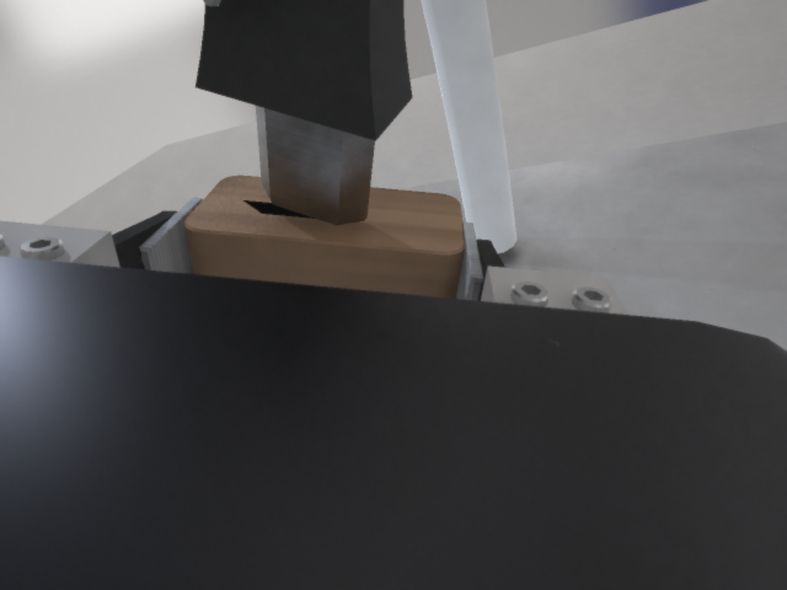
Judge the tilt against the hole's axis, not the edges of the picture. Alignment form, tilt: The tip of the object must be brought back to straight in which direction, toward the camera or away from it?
The tip must be brought back 10.4° toward the camera.

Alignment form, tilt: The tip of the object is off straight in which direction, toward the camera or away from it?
The tip is off straight by 10.4° away from the camera.

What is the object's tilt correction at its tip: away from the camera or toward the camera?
The tip needs 10.4° toward the camera.

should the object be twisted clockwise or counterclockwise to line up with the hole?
counterclockwise

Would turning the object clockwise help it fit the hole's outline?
No.

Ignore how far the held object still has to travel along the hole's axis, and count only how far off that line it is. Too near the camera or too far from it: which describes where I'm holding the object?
Too near the camera.

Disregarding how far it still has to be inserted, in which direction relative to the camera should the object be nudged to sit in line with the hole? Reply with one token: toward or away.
away

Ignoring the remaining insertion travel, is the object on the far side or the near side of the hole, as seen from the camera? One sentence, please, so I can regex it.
It is on the near side.

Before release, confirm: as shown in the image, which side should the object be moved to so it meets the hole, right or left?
Left
